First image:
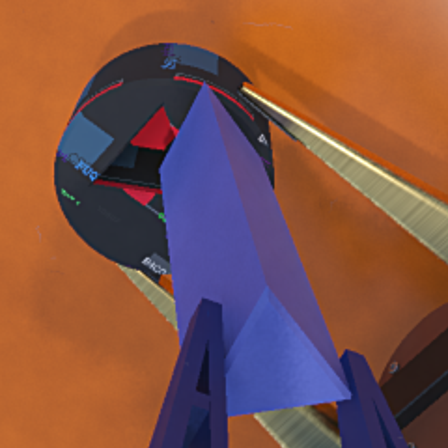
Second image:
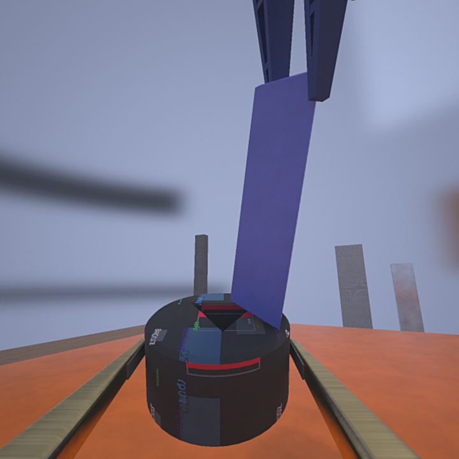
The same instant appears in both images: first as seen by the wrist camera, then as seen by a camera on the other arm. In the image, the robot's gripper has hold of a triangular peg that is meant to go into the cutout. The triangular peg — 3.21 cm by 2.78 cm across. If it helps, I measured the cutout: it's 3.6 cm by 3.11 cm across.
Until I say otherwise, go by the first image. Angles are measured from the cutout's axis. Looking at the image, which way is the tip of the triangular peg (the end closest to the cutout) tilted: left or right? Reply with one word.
left
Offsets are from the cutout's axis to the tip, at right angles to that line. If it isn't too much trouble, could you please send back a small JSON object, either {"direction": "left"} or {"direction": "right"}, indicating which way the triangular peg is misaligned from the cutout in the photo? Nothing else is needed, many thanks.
{"direction": "right"}
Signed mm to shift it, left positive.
16 mm
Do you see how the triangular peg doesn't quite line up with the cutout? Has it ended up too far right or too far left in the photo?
It's ended up too far right.
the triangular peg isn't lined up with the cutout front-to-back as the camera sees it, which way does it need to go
back, away from the camera
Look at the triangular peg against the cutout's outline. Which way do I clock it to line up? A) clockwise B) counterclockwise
A
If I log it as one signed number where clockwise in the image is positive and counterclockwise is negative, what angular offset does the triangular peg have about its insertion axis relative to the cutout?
-13°
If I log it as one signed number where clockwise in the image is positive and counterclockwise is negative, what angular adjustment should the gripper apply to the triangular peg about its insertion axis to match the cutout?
13°
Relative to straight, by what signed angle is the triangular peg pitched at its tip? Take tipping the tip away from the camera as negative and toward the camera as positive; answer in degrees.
-3°
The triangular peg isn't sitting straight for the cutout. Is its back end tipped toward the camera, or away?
Toward
